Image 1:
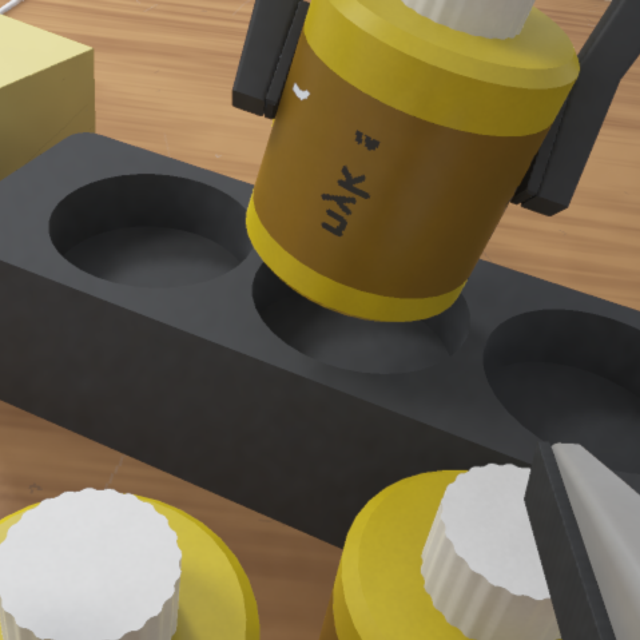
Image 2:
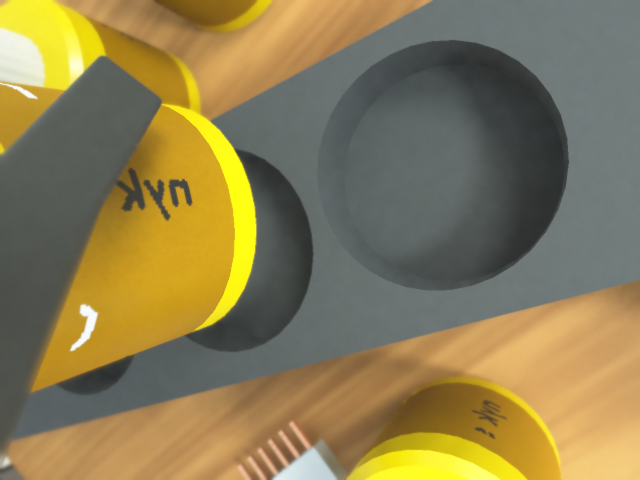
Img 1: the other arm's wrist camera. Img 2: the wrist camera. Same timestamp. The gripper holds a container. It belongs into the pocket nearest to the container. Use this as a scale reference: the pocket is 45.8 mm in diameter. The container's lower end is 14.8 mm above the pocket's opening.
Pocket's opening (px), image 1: (361,298)
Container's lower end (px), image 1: (352,252)
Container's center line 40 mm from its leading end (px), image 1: (432,60)
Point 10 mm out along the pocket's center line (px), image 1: (370,259)
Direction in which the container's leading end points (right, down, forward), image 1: [-0.26, 0.73, 0.63]
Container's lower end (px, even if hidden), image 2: (176,220)
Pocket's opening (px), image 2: (220,250)
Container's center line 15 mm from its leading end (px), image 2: (108,227)
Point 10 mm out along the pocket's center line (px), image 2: (192,253)
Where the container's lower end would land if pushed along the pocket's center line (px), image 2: (220,219)
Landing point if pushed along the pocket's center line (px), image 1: (339,311)
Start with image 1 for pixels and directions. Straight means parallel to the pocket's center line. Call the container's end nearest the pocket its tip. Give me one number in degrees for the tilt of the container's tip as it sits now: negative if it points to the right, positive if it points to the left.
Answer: +9.3°
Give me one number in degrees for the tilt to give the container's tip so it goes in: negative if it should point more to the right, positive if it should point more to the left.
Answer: -9.3°
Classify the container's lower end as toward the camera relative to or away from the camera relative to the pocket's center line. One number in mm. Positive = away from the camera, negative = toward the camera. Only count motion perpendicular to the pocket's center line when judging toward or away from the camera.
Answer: -5.8
